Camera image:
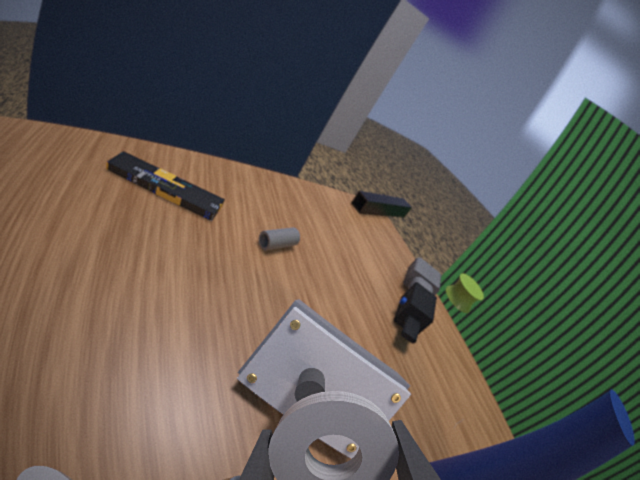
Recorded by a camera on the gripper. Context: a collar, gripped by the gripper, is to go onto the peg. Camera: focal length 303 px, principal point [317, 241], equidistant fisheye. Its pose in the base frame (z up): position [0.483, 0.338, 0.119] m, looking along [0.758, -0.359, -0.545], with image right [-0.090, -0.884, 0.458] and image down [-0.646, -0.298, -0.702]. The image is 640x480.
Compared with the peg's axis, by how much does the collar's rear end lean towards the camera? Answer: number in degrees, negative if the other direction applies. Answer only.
3
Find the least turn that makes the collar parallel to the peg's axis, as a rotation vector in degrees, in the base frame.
[2, -2, 3]
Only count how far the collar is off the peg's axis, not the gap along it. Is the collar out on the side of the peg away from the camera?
No
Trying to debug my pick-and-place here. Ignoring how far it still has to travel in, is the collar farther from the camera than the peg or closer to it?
Closer
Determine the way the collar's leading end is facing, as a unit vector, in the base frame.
[0.60, -0.47, -0.65]
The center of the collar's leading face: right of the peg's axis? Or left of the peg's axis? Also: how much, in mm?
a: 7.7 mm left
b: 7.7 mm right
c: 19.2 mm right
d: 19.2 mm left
b
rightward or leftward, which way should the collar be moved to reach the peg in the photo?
leftward
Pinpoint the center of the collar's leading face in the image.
[333, 443]
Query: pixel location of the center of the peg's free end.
[309, 394]
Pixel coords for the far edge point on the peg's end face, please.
[309, 408]
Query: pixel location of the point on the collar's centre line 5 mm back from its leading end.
[333, 452]
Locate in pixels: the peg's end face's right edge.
[325, 395]
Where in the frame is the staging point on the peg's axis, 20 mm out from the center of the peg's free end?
[307, 414]
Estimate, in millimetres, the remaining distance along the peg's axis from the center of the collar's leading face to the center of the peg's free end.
44.8 mm
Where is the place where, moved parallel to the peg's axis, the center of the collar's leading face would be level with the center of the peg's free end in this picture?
[329, 390]
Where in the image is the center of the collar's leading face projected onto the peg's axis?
[302, 449]
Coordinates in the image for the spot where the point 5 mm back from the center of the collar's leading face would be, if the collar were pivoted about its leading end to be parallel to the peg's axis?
[334, 453]
